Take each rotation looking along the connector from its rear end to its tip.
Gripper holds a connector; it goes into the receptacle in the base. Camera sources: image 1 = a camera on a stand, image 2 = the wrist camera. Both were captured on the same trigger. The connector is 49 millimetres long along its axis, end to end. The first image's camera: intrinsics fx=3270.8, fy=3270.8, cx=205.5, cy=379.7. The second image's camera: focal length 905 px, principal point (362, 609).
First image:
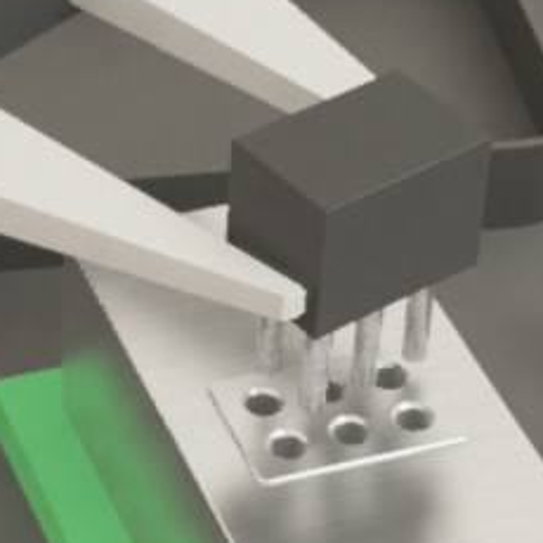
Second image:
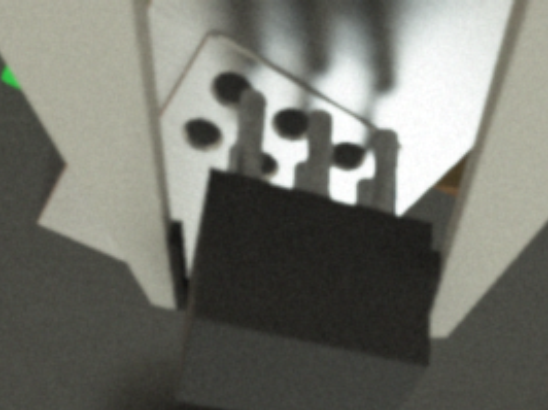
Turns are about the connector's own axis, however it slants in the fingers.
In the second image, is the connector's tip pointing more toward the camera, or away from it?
Away

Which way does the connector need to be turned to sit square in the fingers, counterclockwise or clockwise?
Counterclockwise
